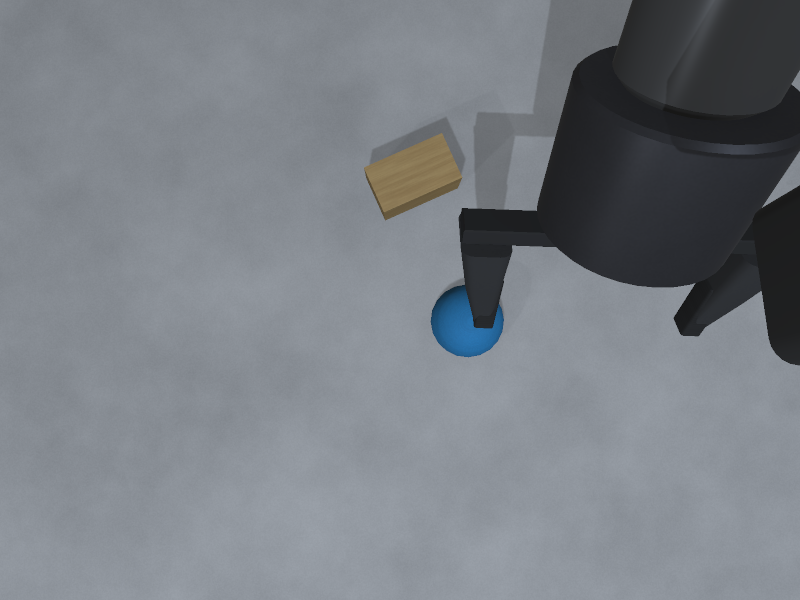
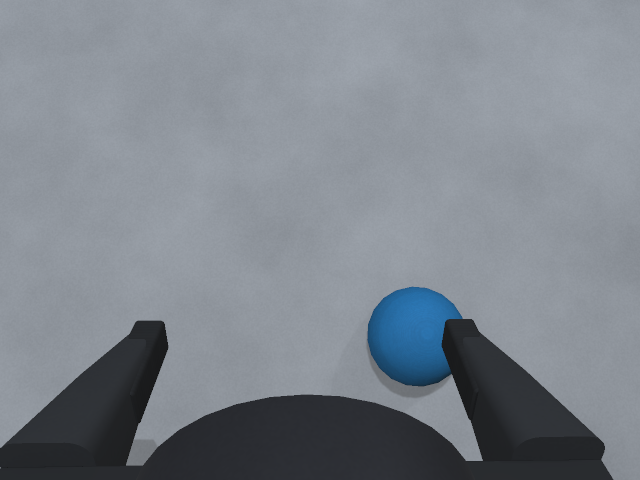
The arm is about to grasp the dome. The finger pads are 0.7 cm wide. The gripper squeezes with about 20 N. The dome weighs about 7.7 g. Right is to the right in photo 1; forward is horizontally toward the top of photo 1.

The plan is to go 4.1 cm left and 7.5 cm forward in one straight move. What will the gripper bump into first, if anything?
Nothing
